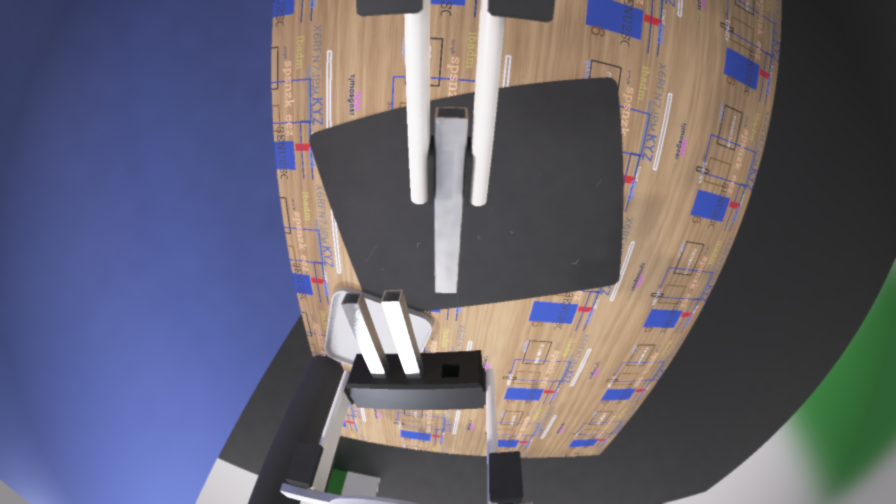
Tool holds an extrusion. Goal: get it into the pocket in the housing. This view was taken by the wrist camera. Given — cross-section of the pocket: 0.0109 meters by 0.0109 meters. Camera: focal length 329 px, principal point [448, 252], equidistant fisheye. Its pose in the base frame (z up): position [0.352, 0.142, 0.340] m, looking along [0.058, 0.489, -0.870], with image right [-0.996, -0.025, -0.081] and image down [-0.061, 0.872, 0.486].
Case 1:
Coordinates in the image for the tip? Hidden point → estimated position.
[446, 284]
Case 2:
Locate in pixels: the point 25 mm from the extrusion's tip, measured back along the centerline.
[447, 245]
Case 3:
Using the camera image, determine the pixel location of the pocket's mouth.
[450, 370]
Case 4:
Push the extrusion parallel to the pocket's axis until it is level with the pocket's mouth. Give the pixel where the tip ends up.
[461, 376]
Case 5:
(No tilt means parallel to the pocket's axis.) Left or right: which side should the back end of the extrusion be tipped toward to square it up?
Left
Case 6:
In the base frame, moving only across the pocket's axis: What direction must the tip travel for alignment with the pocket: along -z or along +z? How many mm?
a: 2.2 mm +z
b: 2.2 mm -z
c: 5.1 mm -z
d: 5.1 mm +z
c
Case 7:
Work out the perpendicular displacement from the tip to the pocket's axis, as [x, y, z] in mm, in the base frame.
[7.1, 0.9, -5.1]
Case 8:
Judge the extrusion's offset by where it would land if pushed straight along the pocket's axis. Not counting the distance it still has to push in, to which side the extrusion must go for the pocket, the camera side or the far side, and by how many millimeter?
To the far side, 6.5 mm.
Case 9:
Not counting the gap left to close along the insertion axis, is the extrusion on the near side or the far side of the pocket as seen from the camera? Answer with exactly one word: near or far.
near
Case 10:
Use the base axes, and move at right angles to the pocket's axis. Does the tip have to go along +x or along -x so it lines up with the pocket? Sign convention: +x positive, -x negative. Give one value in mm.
7.1
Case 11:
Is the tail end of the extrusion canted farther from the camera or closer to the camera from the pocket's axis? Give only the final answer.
closer
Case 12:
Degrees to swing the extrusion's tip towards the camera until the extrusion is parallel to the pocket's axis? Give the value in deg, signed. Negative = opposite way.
15
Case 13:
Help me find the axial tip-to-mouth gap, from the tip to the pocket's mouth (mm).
70.4
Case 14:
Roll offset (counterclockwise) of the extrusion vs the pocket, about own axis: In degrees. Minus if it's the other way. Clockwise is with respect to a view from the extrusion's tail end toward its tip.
1
